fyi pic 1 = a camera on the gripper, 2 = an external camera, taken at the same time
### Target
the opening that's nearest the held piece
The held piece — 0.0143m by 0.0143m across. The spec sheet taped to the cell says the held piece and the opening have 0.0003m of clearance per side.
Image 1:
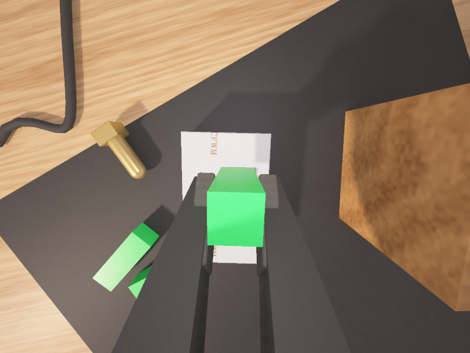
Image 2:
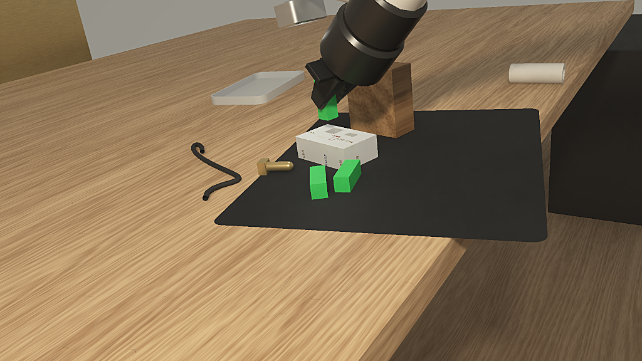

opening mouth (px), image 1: [243, 181]
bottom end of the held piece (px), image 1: [236, 183]
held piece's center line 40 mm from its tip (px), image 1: [235, 216]
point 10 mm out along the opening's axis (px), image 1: [244, 185]
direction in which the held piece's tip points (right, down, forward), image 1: [0.02, -0.19, 0.98]
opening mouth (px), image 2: [334, 130]
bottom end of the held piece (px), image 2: [328, 117]
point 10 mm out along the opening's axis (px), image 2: [333, 121]
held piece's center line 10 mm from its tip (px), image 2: [327, 108]
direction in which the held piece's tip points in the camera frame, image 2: [0.12, 0.91, 0.39]
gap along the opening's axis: 0.0148 m
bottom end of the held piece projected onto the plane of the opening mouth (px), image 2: [330, 131]
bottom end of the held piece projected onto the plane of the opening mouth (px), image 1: [237, 176]

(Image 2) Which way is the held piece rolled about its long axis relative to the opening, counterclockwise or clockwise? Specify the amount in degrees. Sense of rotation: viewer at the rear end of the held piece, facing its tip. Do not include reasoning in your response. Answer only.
0°

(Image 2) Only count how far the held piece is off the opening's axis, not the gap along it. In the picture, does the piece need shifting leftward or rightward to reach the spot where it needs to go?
It needs shifting rightward.

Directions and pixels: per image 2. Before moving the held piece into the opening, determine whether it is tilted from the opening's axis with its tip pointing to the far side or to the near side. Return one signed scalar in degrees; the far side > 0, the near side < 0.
0
